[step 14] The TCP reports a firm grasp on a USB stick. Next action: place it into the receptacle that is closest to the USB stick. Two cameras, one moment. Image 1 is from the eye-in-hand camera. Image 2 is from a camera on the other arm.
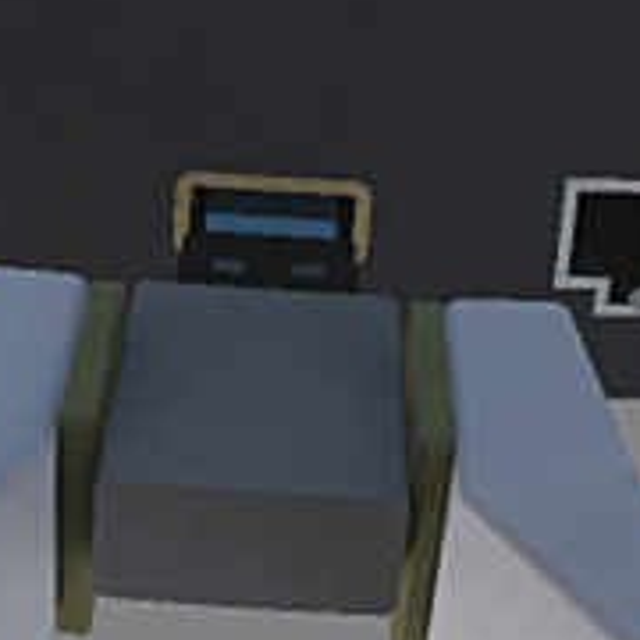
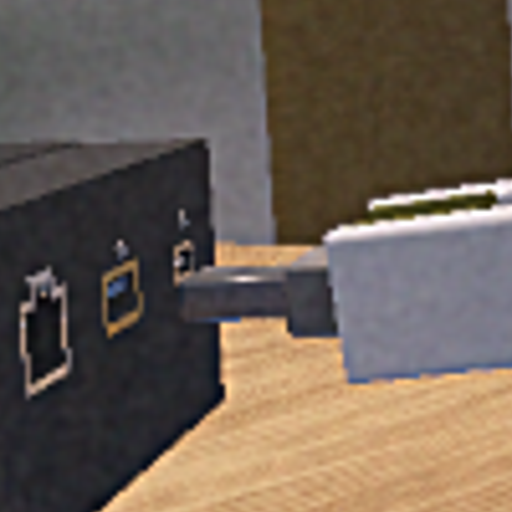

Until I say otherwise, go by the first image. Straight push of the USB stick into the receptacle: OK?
Yes. It's lined up and straight, so guide it straight in.

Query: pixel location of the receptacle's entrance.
[271, 219]

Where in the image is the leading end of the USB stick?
[268, 263]

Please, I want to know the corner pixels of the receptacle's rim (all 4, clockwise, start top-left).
[190, 184], [357, 194], [352, 253], [187, 242]

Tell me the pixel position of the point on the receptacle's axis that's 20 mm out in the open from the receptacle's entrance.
[263, 341]

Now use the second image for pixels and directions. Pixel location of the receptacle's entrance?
[122, 296]

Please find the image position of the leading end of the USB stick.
[192, 294]

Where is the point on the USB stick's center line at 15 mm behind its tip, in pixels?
[326, 290]

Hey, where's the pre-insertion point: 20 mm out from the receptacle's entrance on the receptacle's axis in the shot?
[299, 290]

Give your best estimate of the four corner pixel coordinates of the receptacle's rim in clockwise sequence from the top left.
[105, 283], [135, 267], [137, 309], [108, 326]

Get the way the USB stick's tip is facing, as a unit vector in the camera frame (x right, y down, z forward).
[-0.98, 0.03, 0.19]

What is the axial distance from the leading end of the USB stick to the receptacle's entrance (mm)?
8 mm

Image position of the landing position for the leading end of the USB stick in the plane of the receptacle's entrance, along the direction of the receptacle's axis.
[122, 296]

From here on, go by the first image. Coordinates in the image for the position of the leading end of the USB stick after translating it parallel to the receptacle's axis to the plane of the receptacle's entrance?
[271, 219]
